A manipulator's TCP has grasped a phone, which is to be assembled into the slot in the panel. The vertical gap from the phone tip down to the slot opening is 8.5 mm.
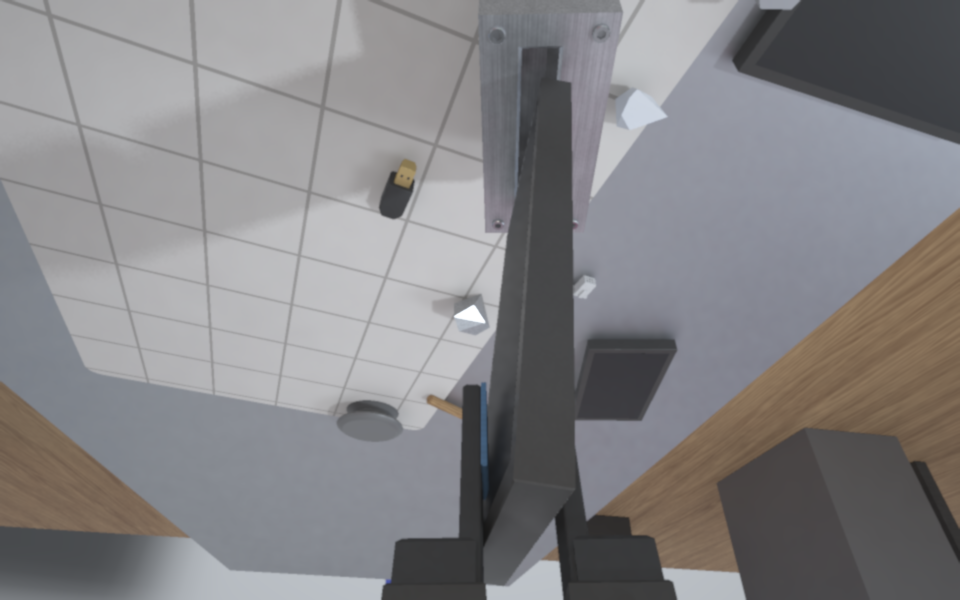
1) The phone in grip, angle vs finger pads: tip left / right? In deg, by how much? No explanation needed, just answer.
right, 7°
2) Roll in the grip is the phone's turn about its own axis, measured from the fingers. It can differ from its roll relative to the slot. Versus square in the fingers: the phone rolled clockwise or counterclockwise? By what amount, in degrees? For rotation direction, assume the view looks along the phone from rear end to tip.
clockwise, 9°
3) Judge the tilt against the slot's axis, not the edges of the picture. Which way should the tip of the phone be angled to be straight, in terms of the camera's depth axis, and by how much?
Toward the camera, 4°
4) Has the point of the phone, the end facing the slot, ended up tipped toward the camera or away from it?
Away from it
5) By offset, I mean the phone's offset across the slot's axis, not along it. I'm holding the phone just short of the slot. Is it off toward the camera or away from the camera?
It's off away from the camera.
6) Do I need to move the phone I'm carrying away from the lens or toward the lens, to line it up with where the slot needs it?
I need to move it toward the lens.
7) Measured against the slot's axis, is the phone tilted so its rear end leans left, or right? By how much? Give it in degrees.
left, 4°
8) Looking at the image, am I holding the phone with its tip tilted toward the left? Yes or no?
No
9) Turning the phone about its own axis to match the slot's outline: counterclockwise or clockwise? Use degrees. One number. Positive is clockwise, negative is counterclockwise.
-9
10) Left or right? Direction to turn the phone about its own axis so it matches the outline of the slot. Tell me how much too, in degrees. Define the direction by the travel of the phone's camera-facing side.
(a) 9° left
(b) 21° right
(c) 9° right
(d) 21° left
a
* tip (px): (534, 169)
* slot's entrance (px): (534, 144)
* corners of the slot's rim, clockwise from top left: (521, 49), (560, 49), (544, 215), (516, 215)
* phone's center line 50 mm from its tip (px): (527, 270)
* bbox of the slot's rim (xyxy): [516, 49, 560, 215]
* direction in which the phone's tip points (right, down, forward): [0.11, -0.75, 0.65]
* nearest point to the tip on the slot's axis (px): (535, 159)
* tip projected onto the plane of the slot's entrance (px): (533, 154)
